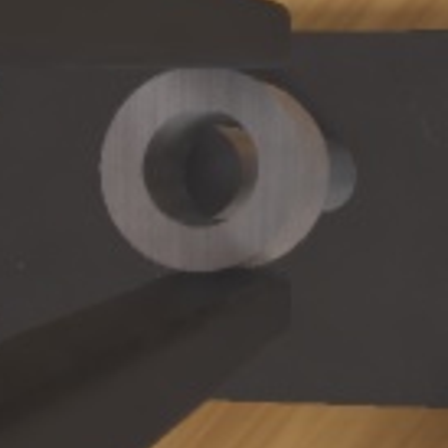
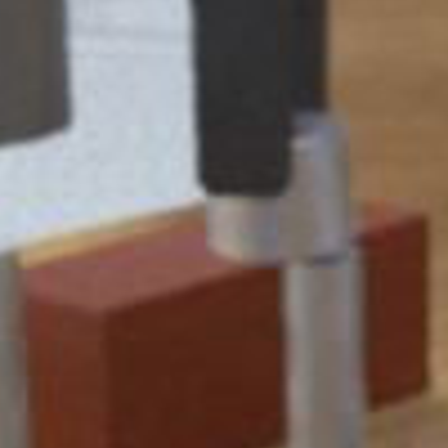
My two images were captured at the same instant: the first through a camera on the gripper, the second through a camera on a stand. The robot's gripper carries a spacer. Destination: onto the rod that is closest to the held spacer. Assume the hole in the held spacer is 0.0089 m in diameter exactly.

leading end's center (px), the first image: (237, 173)
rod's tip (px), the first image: (194, 172)
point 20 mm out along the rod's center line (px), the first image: (107, 170)
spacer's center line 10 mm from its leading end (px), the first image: (206, 168)
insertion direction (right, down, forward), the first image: [0.17, 0.07, 0.98]
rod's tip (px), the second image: (322, 253)
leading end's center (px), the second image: (285, 241)
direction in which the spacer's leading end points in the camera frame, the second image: [0.08, 0.93, 0.35]
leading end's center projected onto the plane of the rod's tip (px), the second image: (285, 252)
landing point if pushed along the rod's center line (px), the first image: (240, 173)
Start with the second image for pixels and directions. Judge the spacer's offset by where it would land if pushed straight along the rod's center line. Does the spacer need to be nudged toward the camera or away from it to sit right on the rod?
Toward it
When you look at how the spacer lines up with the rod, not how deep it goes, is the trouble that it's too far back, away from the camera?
Yes
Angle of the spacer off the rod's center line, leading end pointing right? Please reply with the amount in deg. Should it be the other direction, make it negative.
3.3
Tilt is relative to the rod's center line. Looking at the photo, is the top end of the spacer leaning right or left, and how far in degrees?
Left, 3.3°
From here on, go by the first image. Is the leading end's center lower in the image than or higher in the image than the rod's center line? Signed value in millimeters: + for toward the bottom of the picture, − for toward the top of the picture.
0.0
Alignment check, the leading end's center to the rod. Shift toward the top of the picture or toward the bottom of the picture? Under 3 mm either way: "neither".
neither
